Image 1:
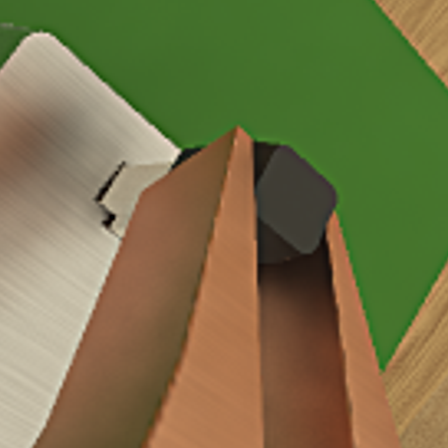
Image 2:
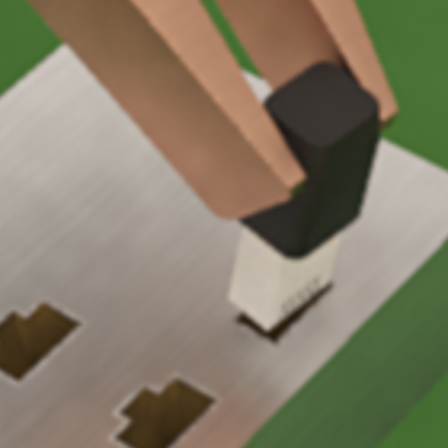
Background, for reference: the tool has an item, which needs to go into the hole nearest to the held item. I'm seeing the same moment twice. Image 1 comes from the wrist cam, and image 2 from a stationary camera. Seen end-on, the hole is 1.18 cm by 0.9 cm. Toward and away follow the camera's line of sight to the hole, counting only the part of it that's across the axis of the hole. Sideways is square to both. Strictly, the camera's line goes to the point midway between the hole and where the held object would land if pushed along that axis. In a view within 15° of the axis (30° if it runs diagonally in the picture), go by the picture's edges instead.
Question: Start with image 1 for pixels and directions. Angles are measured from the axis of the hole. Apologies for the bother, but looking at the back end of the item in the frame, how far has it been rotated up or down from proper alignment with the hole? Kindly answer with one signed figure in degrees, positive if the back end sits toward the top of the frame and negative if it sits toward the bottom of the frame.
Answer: +14.2°
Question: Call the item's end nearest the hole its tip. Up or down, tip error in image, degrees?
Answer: Down 14.2°
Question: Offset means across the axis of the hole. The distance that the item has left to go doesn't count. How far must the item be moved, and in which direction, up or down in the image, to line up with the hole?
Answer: 0.7 mm up
